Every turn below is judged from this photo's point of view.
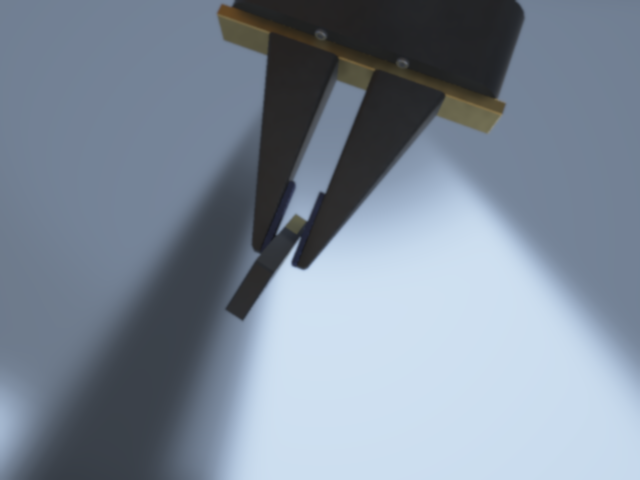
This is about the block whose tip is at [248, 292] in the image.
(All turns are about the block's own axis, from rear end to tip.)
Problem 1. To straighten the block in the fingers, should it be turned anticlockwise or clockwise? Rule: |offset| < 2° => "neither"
anticlockwise
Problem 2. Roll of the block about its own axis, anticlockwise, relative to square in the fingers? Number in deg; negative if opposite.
-14
